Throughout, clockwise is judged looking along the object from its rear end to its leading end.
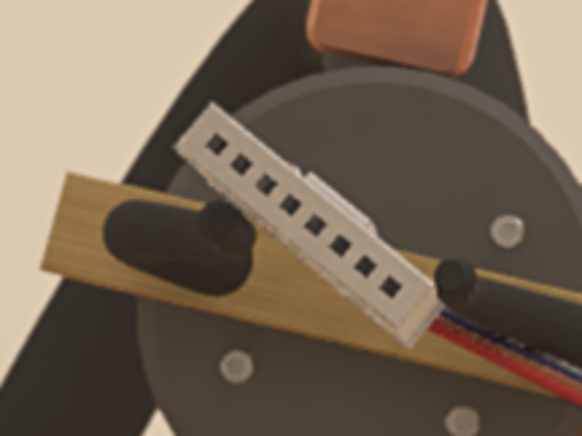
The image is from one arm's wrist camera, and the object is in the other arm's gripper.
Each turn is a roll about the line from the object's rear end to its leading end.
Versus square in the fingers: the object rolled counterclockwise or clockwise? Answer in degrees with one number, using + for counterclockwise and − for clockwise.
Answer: 26
